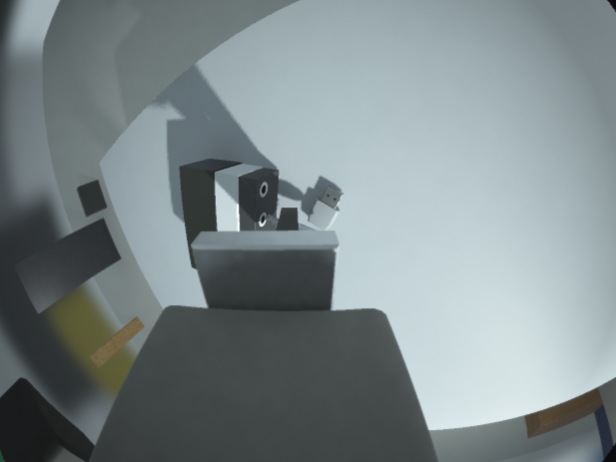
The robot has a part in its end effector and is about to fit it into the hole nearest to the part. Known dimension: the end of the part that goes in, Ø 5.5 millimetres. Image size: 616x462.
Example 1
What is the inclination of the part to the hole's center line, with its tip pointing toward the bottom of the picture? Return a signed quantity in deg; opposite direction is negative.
-8
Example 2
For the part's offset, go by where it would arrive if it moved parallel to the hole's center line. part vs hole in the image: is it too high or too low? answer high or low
high
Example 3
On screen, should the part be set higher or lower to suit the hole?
lower
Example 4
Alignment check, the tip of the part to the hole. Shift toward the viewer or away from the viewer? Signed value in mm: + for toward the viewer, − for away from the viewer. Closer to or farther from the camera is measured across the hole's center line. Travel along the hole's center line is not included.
0
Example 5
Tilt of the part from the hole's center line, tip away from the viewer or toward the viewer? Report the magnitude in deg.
Can't tell exactly from this view: somewhere between 18° toward and 16° away. I'd look again from closer, or from another side.
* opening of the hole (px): [262, 219]
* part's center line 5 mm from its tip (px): [272, 220]
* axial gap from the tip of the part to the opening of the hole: 3 mm
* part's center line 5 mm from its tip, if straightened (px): [272, 219]
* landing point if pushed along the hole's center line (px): [263, 216]
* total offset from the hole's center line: 2 mm
